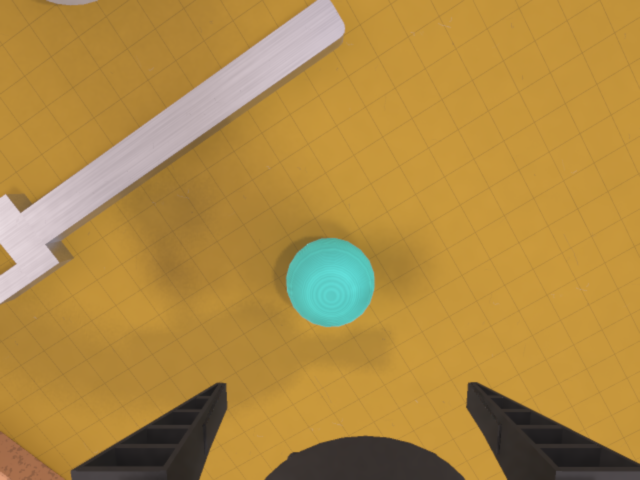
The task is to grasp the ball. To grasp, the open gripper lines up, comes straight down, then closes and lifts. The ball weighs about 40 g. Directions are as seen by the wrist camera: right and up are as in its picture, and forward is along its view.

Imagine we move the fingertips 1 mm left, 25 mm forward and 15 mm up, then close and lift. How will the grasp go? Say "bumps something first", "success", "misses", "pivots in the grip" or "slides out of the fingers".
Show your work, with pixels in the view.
Open fingertips: [237, 342] and [443, 342]
Their height above the table: 53 mm
Way in: clear.
Between the pads: nothing. They close 11 mm short of it.
Answer: misses
